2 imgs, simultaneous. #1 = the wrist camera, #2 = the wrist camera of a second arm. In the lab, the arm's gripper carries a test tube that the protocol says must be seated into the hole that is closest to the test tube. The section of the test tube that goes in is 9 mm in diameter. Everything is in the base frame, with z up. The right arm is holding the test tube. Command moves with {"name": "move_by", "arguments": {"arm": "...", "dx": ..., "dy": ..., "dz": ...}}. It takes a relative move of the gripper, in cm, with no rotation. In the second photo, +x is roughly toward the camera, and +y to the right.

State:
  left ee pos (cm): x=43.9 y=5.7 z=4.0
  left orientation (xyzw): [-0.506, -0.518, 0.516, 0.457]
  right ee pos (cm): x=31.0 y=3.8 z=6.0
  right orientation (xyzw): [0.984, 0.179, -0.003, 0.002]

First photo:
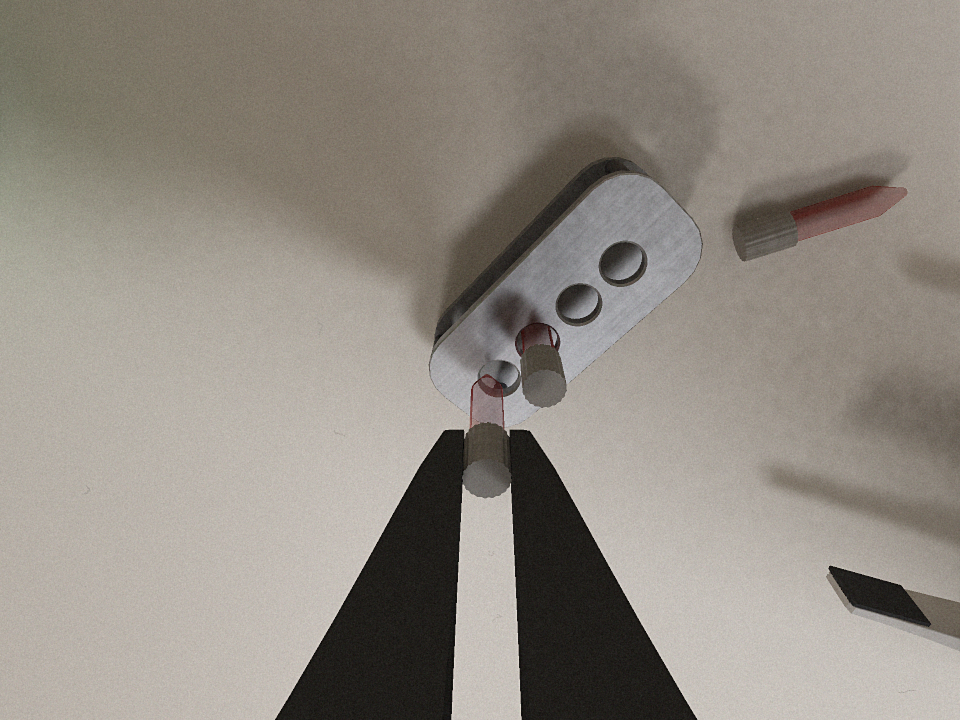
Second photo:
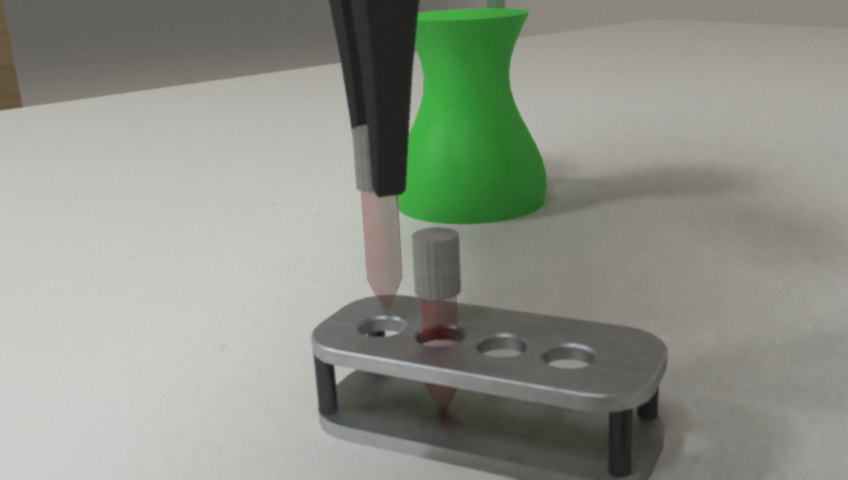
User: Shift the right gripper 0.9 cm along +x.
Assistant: {"name": "move_by", "arguments": {"arm": "right", "dx": 0.9, "dy": 0.0, "dz": 0.0}}
